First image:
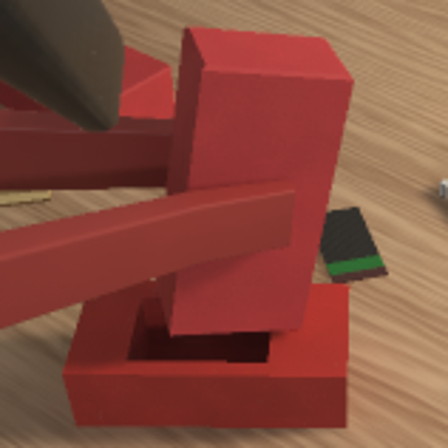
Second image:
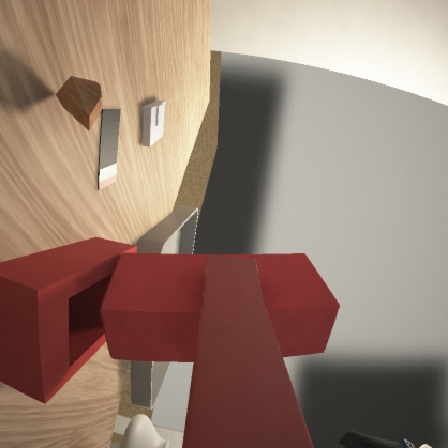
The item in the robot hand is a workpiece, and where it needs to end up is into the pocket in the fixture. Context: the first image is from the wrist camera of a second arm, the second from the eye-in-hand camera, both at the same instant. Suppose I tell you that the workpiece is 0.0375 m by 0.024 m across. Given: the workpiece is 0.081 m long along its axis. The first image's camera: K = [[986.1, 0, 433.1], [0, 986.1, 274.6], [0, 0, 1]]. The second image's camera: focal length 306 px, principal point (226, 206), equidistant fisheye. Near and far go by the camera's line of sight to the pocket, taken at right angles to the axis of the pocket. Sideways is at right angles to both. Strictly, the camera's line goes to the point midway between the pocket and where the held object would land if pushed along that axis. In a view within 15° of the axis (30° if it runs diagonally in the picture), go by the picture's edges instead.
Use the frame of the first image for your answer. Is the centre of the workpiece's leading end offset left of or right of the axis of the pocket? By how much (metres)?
right, 0.0077 m

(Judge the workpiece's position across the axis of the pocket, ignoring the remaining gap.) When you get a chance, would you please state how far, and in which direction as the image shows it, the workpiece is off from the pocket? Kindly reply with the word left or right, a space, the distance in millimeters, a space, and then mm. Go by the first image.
right 7.7 mm

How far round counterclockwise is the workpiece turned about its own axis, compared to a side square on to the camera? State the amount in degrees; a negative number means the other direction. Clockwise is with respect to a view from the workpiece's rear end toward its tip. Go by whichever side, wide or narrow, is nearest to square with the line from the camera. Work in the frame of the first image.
17

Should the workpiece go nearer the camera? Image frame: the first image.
Yes

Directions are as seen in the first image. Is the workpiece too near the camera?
No

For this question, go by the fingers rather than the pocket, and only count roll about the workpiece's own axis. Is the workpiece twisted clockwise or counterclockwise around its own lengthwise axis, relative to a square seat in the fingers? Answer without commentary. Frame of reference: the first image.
clockwise

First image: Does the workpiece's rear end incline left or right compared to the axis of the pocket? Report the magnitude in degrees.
right, 11°

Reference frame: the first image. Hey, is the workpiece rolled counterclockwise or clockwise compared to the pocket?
counterclockwise

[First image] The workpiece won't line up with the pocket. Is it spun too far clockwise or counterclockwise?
It's spun 18° too far counterclockwise.

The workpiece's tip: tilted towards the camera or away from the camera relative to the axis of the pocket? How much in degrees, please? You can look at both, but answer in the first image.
towards, 6°

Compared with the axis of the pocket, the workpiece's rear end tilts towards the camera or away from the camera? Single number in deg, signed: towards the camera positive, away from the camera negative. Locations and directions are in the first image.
-6
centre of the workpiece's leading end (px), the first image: (228, 308)
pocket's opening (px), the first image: (203, 328)
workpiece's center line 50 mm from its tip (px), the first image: (252, 158)
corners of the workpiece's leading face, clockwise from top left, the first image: (159, 287), (277, 284), (296, 329), (172, 335)
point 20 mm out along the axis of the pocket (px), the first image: (196, 278)
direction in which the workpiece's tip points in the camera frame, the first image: [-0.24, 0.81, 0.54]
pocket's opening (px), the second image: (94, 314)
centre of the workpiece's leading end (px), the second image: (114, 302)
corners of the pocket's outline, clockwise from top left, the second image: (68, 298), (117, 270), (113, 325), (69, 367)
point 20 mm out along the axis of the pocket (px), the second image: (144, 328)
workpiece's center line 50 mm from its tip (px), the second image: (243, 304)
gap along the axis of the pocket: 0.0047 m
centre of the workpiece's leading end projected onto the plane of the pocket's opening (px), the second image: (103, 299)
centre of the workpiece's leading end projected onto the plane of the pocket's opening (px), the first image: (229, 320)
